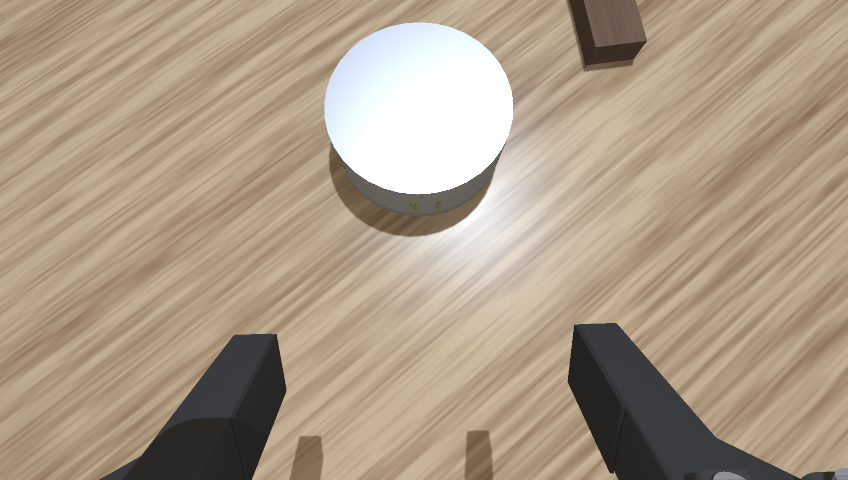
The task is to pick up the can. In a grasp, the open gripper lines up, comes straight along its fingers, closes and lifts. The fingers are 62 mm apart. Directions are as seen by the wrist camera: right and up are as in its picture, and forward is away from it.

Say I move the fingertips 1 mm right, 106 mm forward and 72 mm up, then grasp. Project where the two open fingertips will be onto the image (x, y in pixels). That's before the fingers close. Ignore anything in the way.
(358, 137) and (496, 133)

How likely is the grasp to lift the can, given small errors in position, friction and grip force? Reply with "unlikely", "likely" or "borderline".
unlikely
